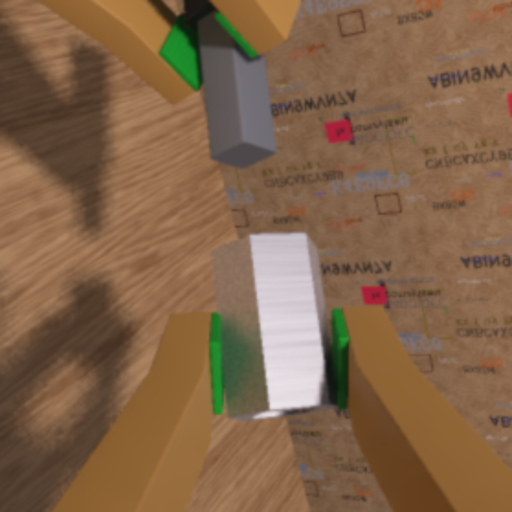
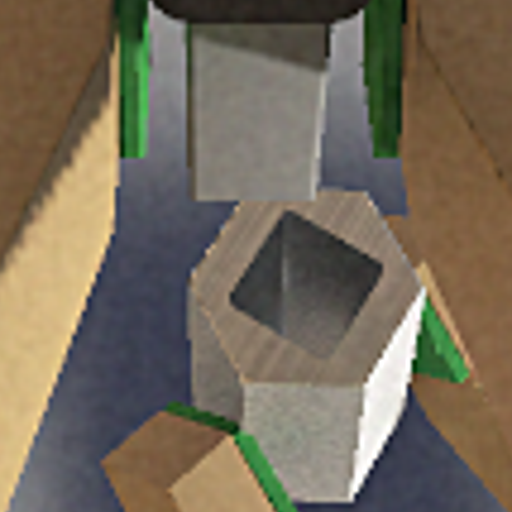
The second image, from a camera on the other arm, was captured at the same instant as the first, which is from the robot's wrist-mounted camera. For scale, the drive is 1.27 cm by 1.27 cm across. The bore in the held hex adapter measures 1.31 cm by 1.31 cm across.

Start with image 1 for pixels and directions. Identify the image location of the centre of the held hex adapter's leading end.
(264, 248)

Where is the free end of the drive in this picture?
(243, 155)

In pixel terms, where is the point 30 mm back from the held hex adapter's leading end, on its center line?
(280, 374)

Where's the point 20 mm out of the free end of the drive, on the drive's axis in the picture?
(251, 229)

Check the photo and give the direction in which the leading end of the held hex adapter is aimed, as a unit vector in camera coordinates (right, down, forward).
[-0.12, -0.94, 0.31]

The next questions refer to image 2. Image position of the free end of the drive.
(251, 142)

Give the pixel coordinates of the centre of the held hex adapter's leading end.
(306, 283)

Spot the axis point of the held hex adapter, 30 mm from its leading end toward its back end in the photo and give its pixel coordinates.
(299, 382)

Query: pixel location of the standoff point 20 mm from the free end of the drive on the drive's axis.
(248, 226)

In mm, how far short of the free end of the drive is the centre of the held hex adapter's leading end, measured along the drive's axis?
27.3 mm

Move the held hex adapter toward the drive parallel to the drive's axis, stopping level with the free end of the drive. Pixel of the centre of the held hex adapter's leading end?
(316, 174)

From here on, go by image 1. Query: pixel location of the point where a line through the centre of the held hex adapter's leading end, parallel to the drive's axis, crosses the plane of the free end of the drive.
(252, 143)

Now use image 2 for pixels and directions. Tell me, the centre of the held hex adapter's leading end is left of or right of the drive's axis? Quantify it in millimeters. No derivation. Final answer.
right, 6.7 mm

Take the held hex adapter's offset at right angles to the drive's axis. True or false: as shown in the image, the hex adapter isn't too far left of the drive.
True

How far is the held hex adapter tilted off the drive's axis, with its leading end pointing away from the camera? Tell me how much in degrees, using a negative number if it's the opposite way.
0

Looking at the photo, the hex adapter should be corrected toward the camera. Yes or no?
No

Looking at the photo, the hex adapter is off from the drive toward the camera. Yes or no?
Yes

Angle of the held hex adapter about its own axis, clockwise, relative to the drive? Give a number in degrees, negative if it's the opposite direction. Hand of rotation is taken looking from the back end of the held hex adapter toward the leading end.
-33

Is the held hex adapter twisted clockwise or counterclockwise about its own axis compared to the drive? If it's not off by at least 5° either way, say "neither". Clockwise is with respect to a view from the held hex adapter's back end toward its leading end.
counterclockwise

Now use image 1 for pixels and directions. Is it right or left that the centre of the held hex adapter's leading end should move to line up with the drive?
left

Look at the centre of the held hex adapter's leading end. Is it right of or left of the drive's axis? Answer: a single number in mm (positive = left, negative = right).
-2.6
